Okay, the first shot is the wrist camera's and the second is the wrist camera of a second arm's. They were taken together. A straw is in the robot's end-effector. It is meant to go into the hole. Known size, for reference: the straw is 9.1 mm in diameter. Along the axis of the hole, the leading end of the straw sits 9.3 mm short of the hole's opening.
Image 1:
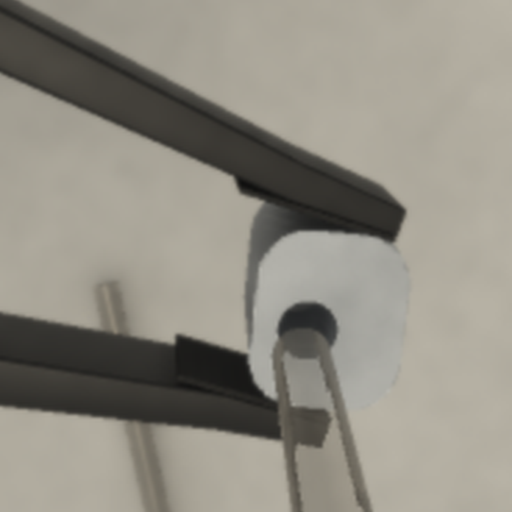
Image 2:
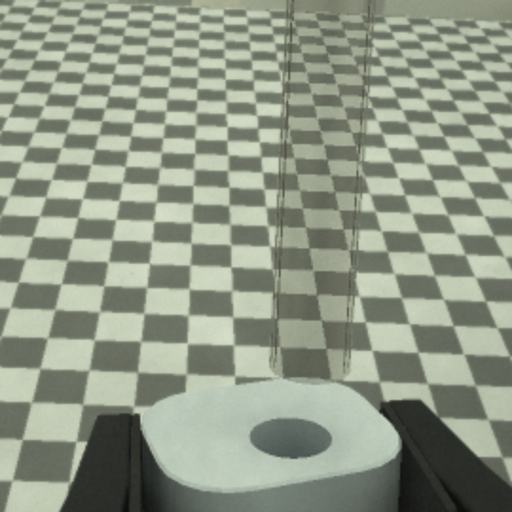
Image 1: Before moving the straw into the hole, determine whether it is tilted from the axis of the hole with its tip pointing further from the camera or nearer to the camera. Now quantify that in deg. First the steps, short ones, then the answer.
Tip at (301, 356)
50 mm back along its center line: (328, 496)
If it were straight, that would be at (329, 482)
The difference has a component of 14.1 px further from the camera
At about 8.0 px/mm, that's 14.1 / 8.0 = 1.8 mm
Its tail end leans asin(1.8 / 50) = 2° that way, so its tip points nearer to the camera
Answer: 2 degrees nearer
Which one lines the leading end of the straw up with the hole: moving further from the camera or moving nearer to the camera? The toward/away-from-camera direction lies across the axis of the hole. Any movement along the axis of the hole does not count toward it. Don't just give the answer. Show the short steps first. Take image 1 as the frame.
Image 1: tip at (301, 356), hole at (307, 330)
Image 2: tip at (309, 367), hole at (290, 437)
Let g be the gap along the axis, d the offset away from image 1's camera, and s the offset to the right in image 1
s ≈ -1.8 mm
In image 1 it looks 3.6 mm out along the axis: 0.28 g + 0.96 d + 0.02 s = 3.6
In image 2 it looks 7.8 mm out along the axis: 0.88 g + 0.32 d + 0.36 s = 7.8
Solving: g = 9.2 mm, d = 1.1 mm
Answer: nearer
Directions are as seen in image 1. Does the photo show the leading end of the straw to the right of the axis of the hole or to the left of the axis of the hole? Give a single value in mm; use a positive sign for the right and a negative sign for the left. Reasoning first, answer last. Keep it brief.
Tip at (301, 356), hole at (307, 330)
Gap along the axis ≈ 9.3 mm
Pushed straight in, it lands at (297, 339)
Its miss has a component of 11.6 px to the left
Scale that way ≈ 6.27 px/mm
Offset = 11.6 / 6.27 = 1.9 mm
Answer: -1.9
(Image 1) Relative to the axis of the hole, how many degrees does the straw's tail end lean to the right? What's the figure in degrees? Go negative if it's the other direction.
-1
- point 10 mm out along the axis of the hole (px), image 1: (312, 348)
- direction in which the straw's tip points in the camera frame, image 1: [-0.07, -0.28, 0.96]
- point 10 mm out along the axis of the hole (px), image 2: (292, 358)
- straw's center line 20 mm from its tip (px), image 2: (319, 196)
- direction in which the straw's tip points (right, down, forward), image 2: [-0.03, 0.97, 0.26]
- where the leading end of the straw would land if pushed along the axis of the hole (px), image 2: (307, 441)
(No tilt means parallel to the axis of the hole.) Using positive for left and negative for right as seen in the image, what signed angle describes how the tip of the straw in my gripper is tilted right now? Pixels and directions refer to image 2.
2°
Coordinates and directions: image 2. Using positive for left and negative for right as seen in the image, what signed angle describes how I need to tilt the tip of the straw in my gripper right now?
-2°
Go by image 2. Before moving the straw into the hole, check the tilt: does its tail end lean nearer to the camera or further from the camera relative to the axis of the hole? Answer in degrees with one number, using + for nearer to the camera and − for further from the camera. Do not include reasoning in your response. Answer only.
-1
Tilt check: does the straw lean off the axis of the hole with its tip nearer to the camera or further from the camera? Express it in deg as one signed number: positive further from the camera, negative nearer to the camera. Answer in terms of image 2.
-1
